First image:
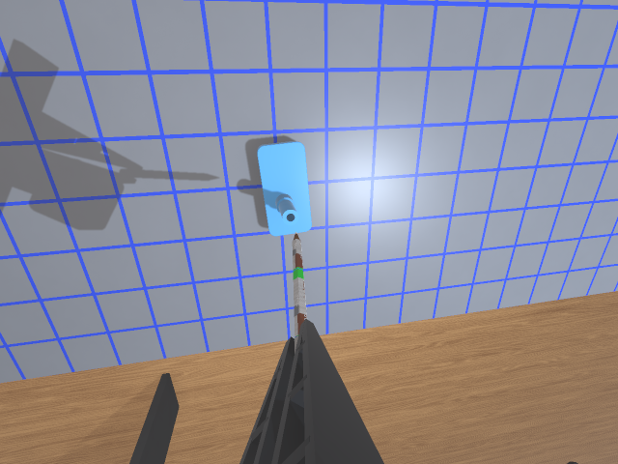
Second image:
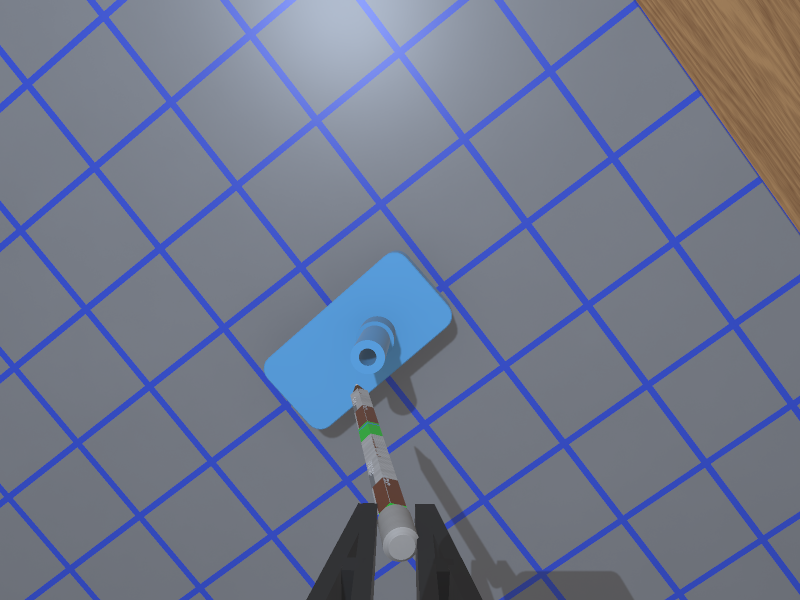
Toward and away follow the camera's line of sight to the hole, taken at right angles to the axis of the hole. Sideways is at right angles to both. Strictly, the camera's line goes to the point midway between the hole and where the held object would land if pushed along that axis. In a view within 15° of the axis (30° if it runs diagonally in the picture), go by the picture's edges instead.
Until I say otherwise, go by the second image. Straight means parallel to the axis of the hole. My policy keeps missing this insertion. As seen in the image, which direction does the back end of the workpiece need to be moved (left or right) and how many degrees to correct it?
Left, 11 degrees

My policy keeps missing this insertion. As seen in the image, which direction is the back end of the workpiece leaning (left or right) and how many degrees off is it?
Right, 11 degrees

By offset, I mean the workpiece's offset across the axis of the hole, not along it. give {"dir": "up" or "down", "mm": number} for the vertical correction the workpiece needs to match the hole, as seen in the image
{"dir": "up", "mm": 1}
